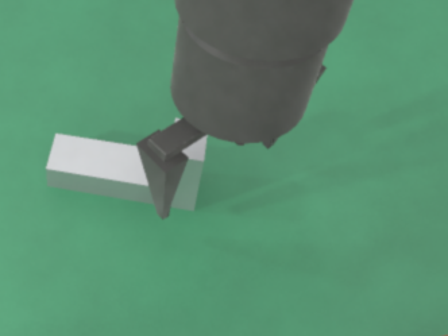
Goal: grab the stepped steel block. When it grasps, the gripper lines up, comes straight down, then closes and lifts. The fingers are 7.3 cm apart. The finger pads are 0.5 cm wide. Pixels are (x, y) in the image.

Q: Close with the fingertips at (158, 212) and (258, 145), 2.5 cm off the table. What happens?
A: A finger catches its edge, and pushes it aside.
